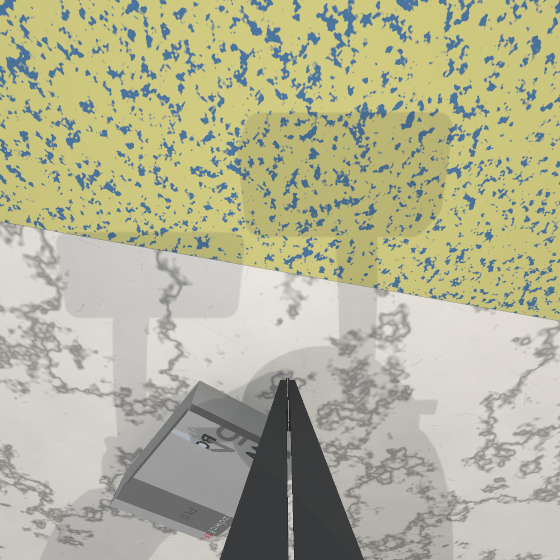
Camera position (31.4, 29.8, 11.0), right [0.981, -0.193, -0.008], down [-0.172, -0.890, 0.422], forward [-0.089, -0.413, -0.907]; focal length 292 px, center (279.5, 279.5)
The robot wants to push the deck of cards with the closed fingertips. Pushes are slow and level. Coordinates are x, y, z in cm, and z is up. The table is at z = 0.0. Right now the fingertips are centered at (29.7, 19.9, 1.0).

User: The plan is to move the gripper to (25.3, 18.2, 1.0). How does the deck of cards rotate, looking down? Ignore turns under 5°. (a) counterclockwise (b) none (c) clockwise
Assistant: a

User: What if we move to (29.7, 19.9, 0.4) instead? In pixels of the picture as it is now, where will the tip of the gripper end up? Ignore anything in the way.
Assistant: (287, 379)

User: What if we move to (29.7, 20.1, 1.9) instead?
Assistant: (287, 400)

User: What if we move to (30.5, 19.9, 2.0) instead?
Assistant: (306, 403)
